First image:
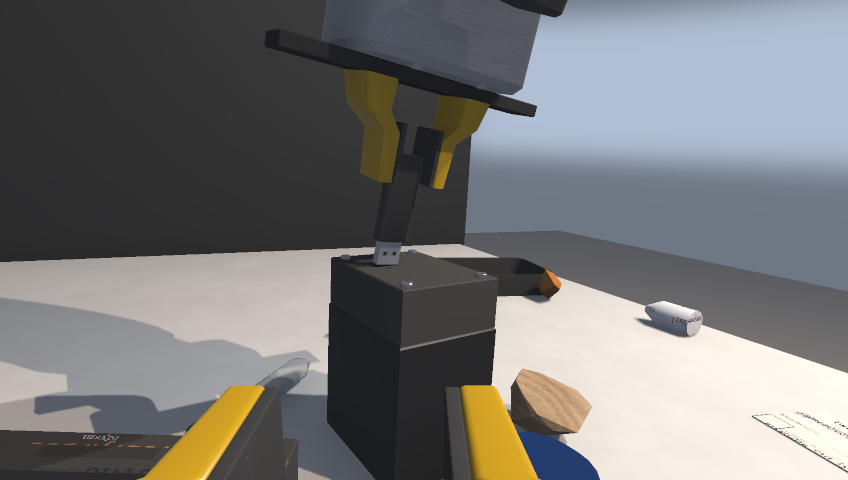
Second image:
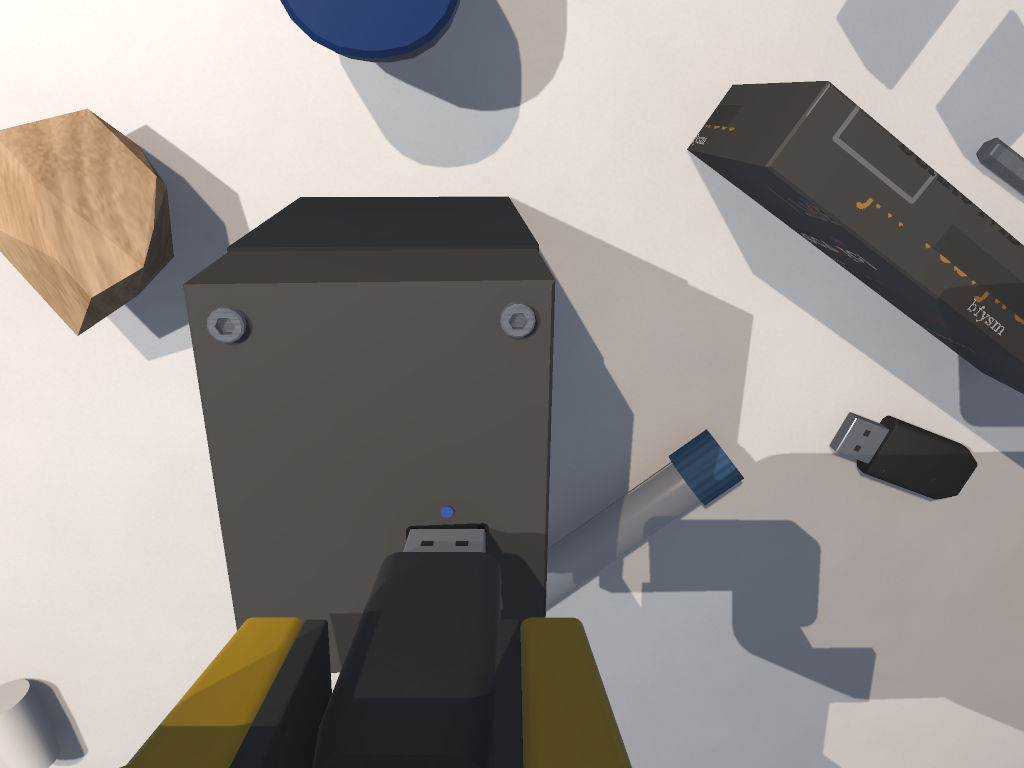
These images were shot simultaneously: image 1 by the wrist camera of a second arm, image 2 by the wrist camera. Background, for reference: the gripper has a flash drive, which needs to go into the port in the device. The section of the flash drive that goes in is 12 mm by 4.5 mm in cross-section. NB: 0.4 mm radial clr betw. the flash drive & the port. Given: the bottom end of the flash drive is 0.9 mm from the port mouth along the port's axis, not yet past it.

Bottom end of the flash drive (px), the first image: (385,263)
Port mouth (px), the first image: (384,264)
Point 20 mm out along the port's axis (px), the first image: (386,224)
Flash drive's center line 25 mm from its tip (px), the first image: (394,213)
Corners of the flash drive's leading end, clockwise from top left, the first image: (372,261), (393,261), (397,264), (376,264)
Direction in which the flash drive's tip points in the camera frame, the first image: [-0.21, 0.95, 0.24]
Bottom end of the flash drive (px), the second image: (448,541)
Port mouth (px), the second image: (447,540)
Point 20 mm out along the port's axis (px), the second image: (448,621)
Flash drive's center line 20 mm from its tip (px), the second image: (435,604)
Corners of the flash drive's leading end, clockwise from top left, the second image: (410,528), (485,528), (485,554), (411,554)
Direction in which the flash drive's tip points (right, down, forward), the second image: [0.00, -0.21, 0.98]
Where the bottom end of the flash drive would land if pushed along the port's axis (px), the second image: (447,538)
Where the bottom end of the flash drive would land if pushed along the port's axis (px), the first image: (385,265)

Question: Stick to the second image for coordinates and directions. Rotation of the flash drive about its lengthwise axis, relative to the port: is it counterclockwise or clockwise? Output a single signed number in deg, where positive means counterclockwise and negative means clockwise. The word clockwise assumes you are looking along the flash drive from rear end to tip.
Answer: 0

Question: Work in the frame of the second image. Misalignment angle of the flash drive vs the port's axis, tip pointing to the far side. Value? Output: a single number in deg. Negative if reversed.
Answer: 9

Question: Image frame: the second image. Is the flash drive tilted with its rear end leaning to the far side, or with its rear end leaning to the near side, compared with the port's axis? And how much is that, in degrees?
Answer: 9° to the near side

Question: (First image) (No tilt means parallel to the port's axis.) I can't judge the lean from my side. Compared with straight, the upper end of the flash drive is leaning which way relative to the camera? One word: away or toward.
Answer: toward

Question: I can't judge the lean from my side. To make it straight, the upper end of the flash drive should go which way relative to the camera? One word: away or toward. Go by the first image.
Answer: away

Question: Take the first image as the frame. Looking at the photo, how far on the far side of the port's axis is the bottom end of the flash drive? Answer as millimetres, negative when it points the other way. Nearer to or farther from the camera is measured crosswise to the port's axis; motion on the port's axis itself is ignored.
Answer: -0.3

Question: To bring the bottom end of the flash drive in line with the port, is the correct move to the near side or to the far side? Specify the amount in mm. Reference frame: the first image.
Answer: 0.3 mm to the far side
